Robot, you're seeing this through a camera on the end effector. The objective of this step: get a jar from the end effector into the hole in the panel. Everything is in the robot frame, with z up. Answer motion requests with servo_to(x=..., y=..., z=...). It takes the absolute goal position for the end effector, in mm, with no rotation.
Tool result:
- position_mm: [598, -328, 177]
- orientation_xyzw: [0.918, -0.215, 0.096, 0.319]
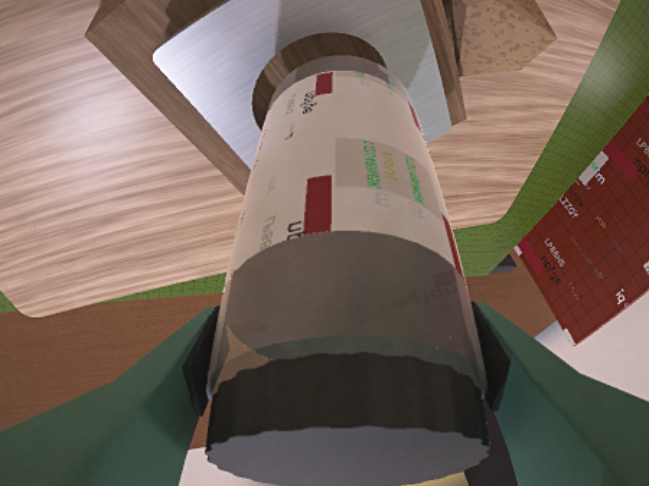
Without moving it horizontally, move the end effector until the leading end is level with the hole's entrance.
servo_to(x=598, y=-328, z=160)

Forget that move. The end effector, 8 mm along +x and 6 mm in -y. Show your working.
Now at [598, -328, 177]
Move by [8, -6, 0]
x: 598 + 8 = 606
y: -328 - 6 = -334
z: 177 + 0 = 177
Final answer: servo_to(x=606, y=-334, z=177)
